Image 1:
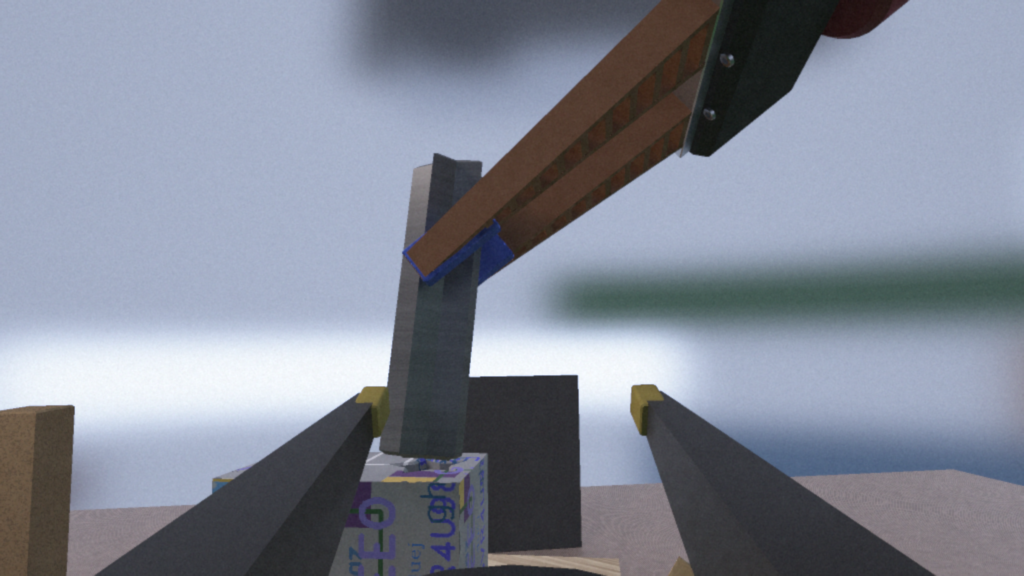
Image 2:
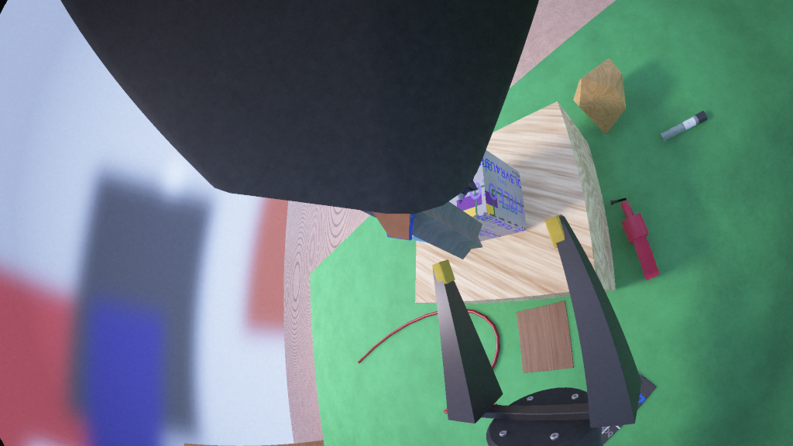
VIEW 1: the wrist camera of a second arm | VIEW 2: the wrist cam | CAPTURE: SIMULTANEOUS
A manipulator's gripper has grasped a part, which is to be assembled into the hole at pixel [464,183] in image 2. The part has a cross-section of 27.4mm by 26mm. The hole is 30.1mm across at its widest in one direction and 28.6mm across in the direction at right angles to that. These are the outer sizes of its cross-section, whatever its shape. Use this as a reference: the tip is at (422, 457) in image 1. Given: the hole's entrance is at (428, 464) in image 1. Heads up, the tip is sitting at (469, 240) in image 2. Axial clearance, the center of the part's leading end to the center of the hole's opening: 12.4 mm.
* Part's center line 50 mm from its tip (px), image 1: (438, 305)
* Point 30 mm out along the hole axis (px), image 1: (428, 389)
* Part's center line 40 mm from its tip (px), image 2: (430, 218)
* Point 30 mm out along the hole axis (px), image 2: (437, 171)
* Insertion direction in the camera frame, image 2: [0.79, 0.20, 0.58]
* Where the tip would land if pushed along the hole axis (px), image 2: (480, 243)
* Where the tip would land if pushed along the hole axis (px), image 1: (422, 497)
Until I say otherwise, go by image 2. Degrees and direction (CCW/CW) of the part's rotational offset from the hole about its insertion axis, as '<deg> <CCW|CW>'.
4 CCW
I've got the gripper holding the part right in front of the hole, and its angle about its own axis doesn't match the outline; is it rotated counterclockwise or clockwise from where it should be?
It's rotated 4° counterclockwise from where it should be.
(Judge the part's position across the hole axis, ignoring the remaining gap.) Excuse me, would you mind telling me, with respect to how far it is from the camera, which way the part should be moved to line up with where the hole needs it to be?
Farther from the camera
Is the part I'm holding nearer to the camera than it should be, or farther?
It's nearer than it should be.
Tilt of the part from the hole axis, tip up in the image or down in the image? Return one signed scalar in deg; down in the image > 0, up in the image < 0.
10
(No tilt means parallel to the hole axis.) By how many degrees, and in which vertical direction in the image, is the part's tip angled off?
10° down
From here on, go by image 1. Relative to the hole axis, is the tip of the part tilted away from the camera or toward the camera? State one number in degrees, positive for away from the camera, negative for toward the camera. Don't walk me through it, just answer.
-7
